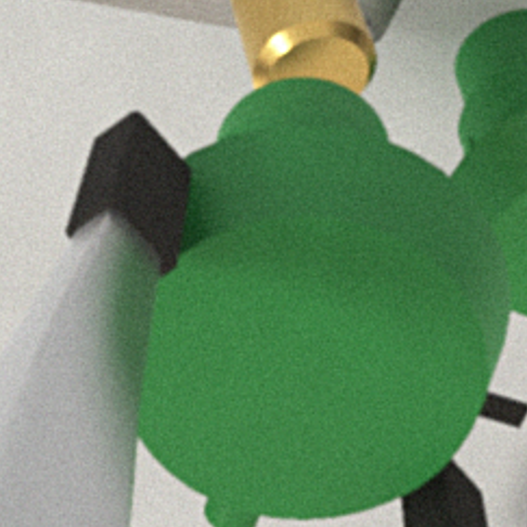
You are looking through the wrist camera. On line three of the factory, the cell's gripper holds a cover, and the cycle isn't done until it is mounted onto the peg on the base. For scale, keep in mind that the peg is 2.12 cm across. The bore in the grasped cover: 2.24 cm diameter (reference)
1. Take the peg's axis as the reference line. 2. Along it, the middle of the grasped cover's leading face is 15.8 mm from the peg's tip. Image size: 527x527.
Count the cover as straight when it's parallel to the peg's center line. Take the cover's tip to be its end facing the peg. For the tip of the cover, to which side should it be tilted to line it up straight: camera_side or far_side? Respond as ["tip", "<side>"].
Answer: ["tip", "camera_side"]

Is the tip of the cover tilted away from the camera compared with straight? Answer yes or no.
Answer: yes

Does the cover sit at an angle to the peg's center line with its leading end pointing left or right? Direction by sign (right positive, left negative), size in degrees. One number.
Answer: 7.0

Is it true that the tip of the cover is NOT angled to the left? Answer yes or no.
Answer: yes

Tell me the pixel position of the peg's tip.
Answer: x=317, y=77

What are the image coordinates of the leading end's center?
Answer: x=302, y=157

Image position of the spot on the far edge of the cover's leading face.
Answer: x=322, y=231

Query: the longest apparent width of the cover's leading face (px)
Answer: 177 px

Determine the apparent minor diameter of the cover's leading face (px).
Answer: 157 px

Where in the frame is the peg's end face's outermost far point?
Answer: x=328, y=113

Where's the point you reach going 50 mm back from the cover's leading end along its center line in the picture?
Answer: x=303, y=341

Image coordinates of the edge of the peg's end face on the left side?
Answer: x=268, y=93

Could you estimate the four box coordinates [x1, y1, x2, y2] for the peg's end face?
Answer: [266, 37, 368, 116]

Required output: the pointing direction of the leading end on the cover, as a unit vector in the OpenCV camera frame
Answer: [0.00, -0.44, 0.90]

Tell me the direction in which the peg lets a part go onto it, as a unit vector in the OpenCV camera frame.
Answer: [-0.20, -0.67, 0.71]

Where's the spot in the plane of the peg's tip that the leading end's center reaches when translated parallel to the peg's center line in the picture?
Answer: x=283, y=91
